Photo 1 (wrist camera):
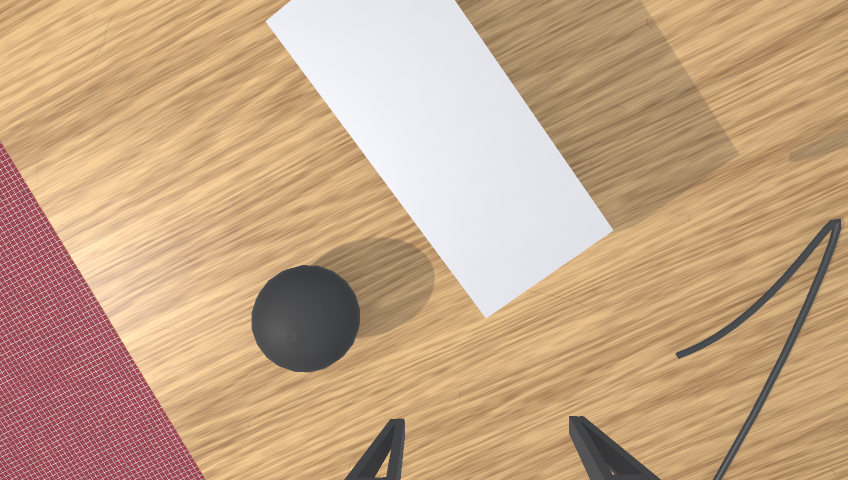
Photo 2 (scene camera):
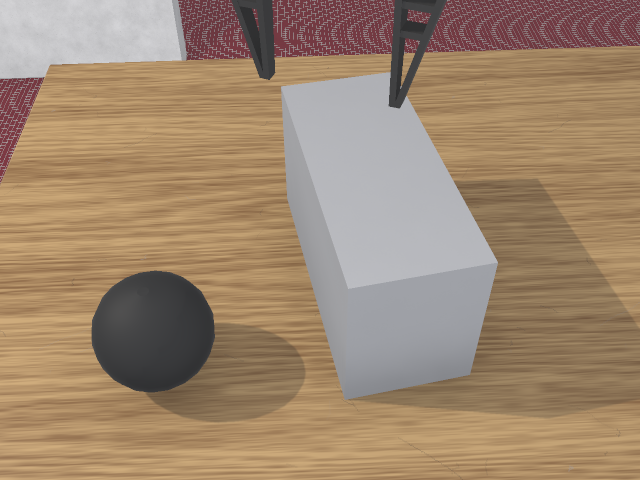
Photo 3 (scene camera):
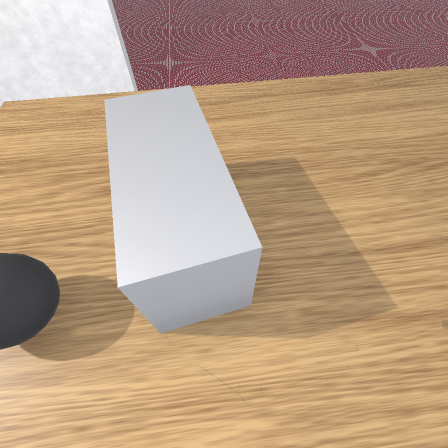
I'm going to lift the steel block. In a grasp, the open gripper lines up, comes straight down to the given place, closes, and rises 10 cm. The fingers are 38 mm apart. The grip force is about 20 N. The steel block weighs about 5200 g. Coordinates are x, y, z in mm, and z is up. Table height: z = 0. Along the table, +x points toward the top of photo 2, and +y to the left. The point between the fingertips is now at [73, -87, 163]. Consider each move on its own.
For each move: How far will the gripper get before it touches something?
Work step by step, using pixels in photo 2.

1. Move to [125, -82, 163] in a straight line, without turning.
Path of the gripper's tip: [330, 89] to [314, 5]
Height above the table: 163 mm to 163 mm
Nothing is in the way.
Answer: All the way

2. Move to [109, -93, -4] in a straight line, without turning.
Path of the gripper's tip: [330, 89] to [340, 333]
Height above the table: 163 mm to -4 mm
After 88 mm, a finger hits the steel block at [387, 263].
Answer: About 88 mm

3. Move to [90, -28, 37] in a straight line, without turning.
Path of the gripper's tip: [330, 89] to [196, 311]
Height above the table: 163 mm to 37 mm
After 124 mm, a finger hits the ball at [159, 281].
Answer: About 124 mm

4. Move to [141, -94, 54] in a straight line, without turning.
Path of the gripper's tip: [330, 89] to [341, 204]
Height above the table: 163 mm to 54 mm
After 101 mm, a finger hits the steel block at [387, 203].
Answer: About 101 mm
